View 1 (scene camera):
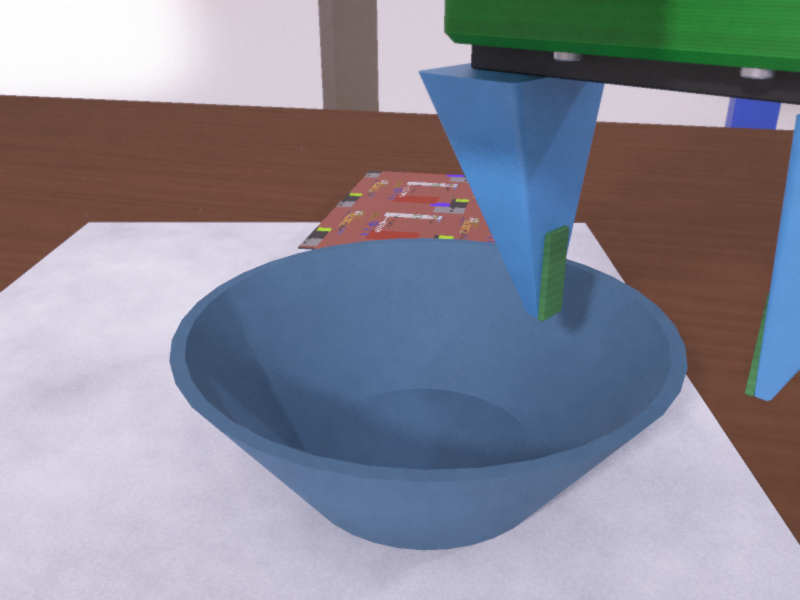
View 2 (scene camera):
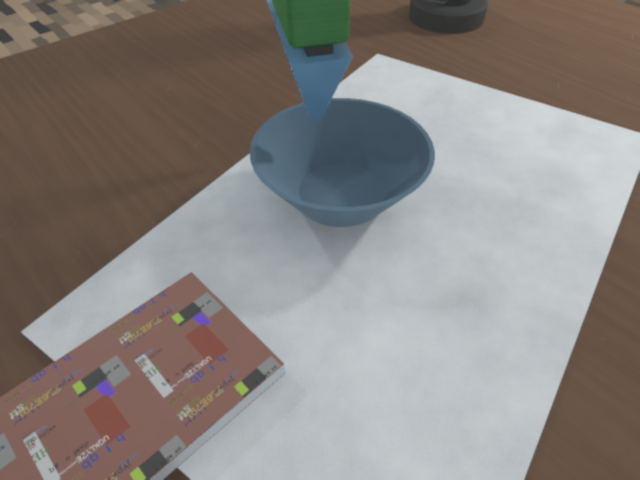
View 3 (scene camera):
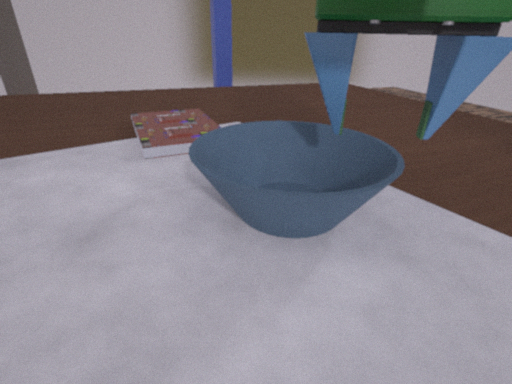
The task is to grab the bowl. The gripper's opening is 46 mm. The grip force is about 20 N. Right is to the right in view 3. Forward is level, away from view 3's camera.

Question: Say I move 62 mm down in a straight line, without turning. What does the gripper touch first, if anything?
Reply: The bowl
